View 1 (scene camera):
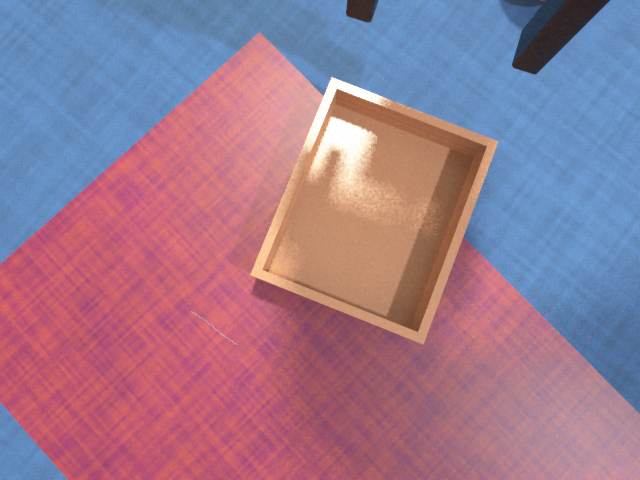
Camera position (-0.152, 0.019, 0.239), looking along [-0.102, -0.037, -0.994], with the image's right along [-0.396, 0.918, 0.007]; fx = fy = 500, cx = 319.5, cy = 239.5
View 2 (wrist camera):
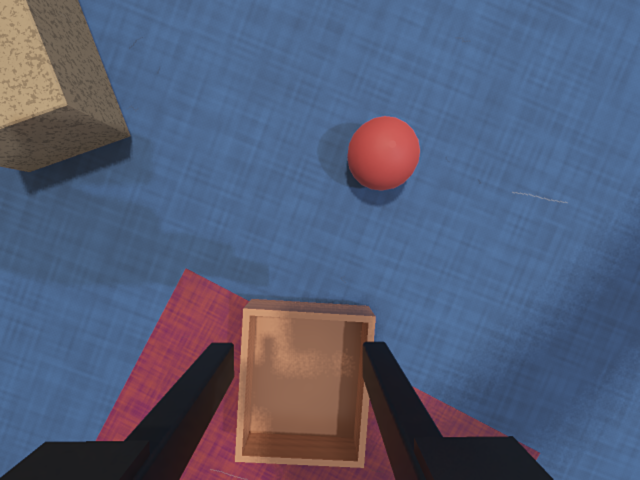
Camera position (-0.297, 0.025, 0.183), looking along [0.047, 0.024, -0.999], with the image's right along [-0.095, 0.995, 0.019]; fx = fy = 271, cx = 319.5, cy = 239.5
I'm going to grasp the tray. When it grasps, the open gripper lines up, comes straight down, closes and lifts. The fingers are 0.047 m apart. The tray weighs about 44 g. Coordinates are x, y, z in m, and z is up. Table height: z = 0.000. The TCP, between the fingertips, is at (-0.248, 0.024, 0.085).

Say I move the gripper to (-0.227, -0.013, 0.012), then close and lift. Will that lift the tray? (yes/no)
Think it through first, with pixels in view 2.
Open fingertips: (208, 331) and (282, 331)
Their height above the table: 0.012 m
Way in: clear.
The fingers overlap it by 0.010 m from their tips.
Width at the pads: 0.003 m
Once gripped, the pads press on it head-on.
Weight: about 44 g
Center of mass: (305, 376), 0.049 m horizontally from the middle of where it's gripped
The pads can hold that.
Answer: yes
